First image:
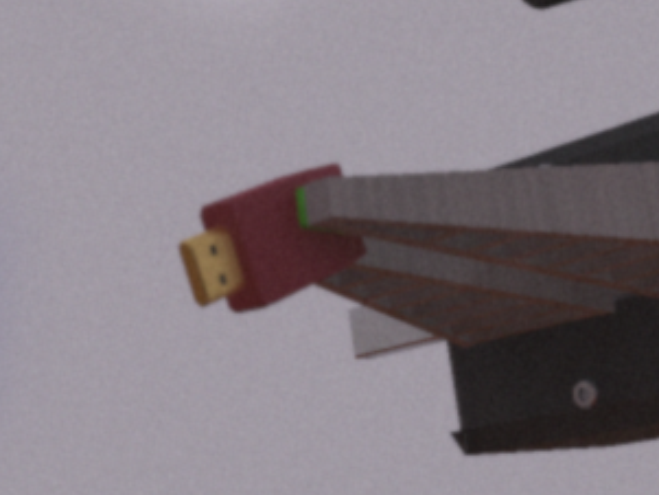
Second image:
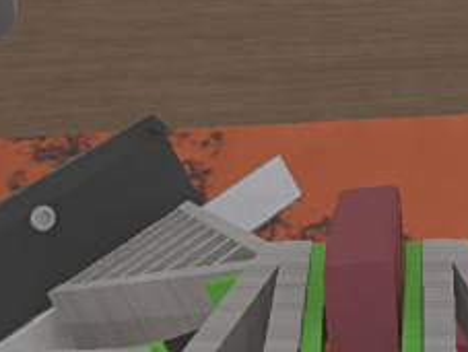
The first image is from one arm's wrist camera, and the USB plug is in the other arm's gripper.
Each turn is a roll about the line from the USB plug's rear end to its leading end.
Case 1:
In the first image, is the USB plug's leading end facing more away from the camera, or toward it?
Toward

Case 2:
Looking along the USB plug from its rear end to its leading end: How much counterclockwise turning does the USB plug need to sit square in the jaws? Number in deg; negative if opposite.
-4

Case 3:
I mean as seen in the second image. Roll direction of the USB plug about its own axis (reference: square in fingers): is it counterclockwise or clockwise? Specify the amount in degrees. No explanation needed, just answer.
4° counterclockwise

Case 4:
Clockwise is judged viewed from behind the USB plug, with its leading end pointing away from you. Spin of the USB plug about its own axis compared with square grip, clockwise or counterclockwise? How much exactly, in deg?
4° counterclockwise
